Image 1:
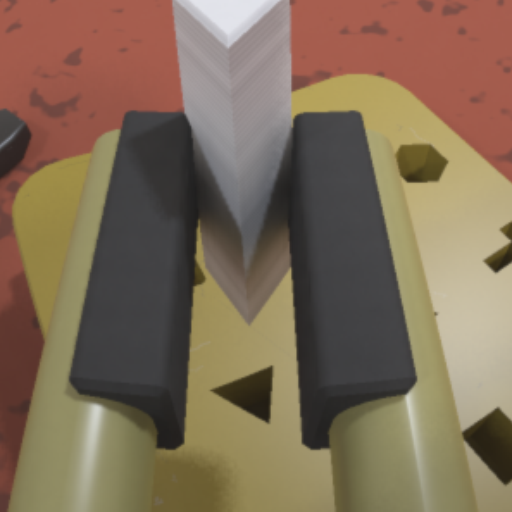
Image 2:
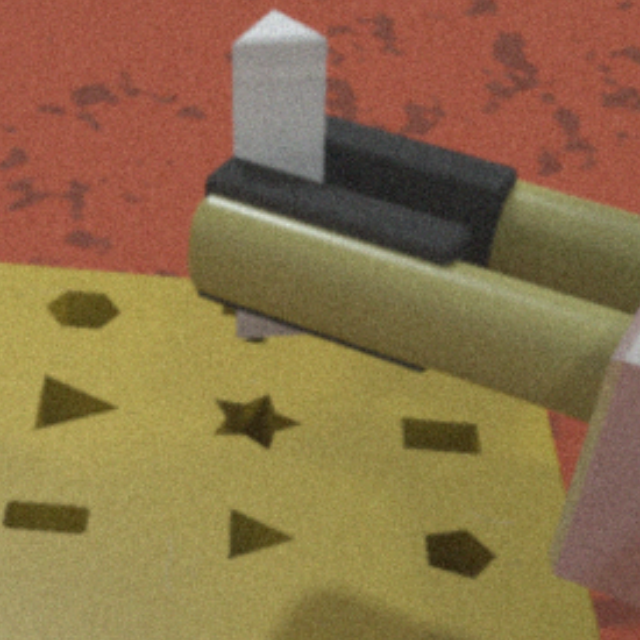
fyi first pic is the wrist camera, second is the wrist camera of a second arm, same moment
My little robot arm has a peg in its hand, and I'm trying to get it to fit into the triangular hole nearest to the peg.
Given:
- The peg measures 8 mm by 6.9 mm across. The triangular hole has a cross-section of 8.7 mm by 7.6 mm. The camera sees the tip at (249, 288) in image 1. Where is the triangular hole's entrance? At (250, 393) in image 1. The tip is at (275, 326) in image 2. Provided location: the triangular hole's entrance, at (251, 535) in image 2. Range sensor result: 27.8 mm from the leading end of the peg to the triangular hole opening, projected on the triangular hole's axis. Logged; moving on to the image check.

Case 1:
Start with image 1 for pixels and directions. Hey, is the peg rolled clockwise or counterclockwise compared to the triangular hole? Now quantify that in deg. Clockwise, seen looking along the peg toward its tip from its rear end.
26° clockwise

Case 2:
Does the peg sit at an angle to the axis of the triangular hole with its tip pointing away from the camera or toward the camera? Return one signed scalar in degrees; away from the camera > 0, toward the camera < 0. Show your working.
Tip at (249, 288)
30 mm back along its center line: (229, 7)
If it were straight, that would be at (249, 33)
The difference has a component of 28.5 px away from the camera
At about 9.33 px/mm, that's 28.5 / 9.33 = 3.1 mm
Its rear end leans asin(3.1 / 30) = 6° that way, so its tip points toward the camera
Final answer: -6

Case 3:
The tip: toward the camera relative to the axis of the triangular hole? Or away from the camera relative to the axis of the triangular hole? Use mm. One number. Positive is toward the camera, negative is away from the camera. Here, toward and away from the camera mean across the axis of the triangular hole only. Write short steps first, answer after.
Image 1: tip at (249, 288), triangular hole at (250, 393)
Image 2: tip at (275, 326), triangular hole at (251, 535)
Let g be the gap along the axis, d the offset away from image 1's camera, and s the offset to the right in image 1
s ≈ -0.3 mm
In image 1 it looks 10.1 mm out along the axis: 0.34 g + 0.94 d = 10.1
In image 2 it looks 20.8 mm out along the axis: 0.75 g + 0.24 d + 0.62 s = 20.8
Solving: g = 27.8 mm, d = 0.7 mm
Final answer: -0.7

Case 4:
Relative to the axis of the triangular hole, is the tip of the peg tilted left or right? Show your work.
Tip at (249, 288)
30 mm back along its center line: (229, 7)
If it were straight, that would be at (249, 33)
The difference has a component of 21.1 px left
At about 16.26 px/mm, that's 21.1 / 16.26 = 1.3 mm
Its rear end leans asin(1.3 / 30) = 2° that way, so its tip points right
Final answer: right
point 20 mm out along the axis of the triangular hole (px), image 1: (251, 329)
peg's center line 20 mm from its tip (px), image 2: (276, 138)
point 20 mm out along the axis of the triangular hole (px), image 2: (272, 390)
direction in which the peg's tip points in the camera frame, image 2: [0.05, 0.76, 0.65]
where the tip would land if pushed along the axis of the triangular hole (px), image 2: (246, 534)
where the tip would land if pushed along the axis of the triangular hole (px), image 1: (248, 389)

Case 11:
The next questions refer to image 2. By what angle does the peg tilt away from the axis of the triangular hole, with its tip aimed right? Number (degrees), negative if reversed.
6
